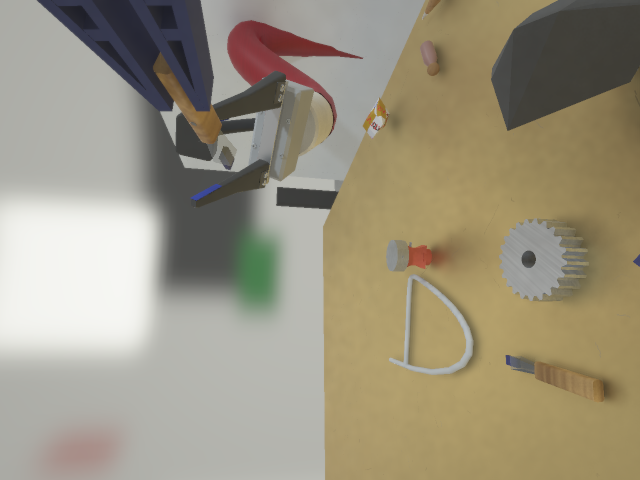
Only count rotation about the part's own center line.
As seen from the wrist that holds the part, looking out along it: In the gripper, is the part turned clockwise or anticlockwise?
clockwise
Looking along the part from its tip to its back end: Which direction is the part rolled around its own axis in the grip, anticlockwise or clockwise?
anticlockwise
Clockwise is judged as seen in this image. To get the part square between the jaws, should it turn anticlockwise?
yes
